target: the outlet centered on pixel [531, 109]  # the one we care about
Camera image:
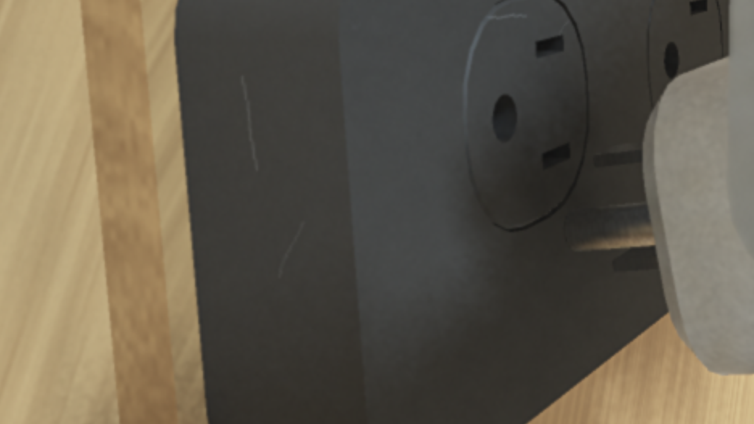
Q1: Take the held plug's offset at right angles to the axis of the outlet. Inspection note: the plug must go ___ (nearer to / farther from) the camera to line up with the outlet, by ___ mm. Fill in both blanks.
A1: Nearer to, 12.4 mm
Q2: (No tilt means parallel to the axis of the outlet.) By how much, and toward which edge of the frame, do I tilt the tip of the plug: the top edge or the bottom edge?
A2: 8° toward the top edge
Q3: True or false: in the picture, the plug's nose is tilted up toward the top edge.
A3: False
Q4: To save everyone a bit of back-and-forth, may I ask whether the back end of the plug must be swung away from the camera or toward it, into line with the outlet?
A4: Away
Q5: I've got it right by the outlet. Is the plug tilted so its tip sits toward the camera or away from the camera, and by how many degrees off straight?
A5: Tip away from the camera, 2°
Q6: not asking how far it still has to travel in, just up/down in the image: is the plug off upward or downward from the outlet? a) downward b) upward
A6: a
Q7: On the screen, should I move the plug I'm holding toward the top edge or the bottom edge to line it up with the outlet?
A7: top
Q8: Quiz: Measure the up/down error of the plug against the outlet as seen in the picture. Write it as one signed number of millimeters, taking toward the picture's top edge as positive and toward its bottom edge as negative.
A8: -12.0 mm
